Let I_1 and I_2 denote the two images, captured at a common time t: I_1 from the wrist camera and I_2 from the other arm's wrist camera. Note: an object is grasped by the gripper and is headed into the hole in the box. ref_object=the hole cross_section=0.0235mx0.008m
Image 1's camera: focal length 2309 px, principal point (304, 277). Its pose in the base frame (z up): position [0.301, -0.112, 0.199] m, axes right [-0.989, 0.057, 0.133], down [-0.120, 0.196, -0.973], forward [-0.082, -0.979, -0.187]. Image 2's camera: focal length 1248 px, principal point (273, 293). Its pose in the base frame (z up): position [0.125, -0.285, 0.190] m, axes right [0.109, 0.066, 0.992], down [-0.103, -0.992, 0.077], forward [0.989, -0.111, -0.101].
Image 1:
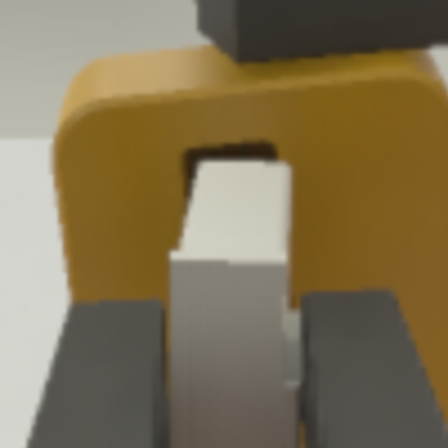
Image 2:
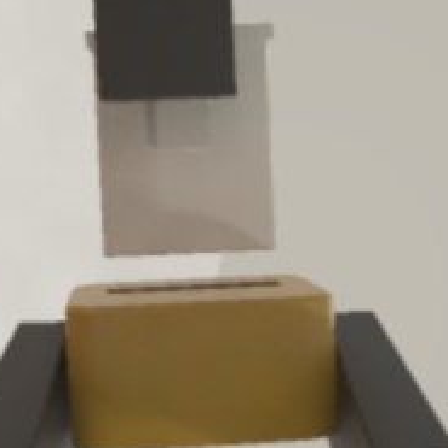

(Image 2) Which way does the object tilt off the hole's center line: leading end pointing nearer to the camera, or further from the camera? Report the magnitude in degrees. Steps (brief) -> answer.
If it were straight, the object would be seen about 86° from end-on
It's seen about 90° from end-on
Its tail end leans 90 - 86 = 4° further from the camera, so its leading end points nearer to the camera
Answer: 4° nearer
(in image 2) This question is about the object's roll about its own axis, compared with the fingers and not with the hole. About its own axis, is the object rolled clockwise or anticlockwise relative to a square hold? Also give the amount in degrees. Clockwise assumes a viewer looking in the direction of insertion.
3° clockwise
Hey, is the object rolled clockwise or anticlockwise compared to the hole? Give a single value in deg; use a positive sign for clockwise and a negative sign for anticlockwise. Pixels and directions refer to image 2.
7
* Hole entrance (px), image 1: (242, 278)
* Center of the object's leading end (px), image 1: (243, 296)
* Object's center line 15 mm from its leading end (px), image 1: (235, 357)
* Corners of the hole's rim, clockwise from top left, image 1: (179, 148), (275, 138), (303, 403), (210, 413)
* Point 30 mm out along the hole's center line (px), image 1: (249, 402)
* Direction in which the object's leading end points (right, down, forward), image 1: [0.01, -0.30, 0.95]
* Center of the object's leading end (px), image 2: (191, 253)
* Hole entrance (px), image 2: (193, 287)
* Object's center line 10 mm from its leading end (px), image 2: (188, 179)
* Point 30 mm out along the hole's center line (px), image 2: (183, 63)
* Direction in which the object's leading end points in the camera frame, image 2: [0.05, 1.00, 0.04]
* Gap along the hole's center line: 4.6 mm
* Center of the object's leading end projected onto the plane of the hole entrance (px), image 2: (193, 287)
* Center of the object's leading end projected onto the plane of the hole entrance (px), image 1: (242, 279)
